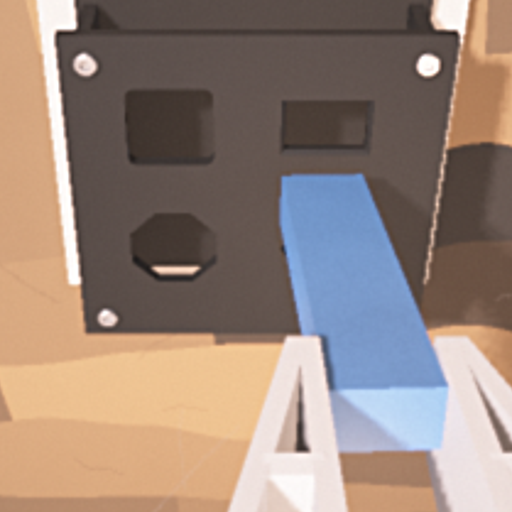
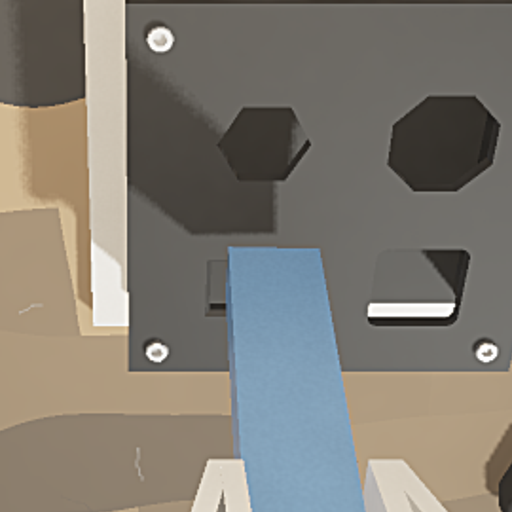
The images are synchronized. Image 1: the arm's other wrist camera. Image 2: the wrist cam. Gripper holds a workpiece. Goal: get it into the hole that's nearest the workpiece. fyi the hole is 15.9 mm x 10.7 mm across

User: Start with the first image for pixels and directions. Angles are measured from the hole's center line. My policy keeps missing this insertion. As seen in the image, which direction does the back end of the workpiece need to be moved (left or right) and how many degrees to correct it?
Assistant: Left, 3.6 degrees
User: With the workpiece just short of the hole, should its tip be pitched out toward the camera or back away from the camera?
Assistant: Out toward the camera
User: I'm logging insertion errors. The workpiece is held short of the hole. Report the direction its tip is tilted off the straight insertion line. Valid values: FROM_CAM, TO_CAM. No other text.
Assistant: FROM_CAM
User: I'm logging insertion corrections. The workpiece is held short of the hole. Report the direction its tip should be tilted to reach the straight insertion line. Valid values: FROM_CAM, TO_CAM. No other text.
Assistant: TO_CAM
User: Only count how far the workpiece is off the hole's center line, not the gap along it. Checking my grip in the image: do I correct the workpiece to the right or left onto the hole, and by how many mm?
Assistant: Right, 3 mm
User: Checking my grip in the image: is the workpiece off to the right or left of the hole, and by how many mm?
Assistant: Left, 3 mm
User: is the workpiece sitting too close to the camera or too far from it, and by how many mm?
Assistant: too far from the camera, 9 mm
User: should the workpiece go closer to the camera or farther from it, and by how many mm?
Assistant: closer to the camera, 9 mm
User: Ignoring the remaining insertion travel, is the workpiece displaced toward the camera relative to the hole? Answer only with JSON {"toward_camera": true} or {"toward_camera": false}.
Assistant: {"toward_camera": false}
